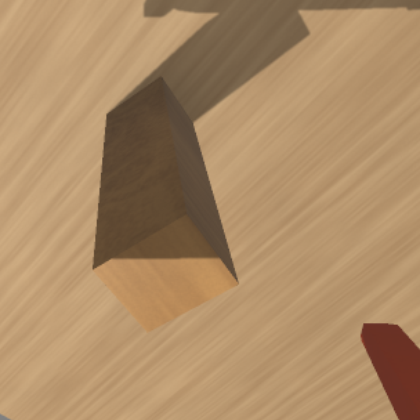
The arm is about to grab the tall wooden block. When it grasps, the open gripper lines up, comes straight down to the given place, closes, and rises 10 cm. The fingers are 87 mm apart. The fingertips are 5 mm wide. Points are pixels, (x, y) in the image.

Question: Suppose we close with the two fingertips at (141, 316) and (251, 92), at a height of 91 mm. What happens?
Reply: It slips out as the fingers close.
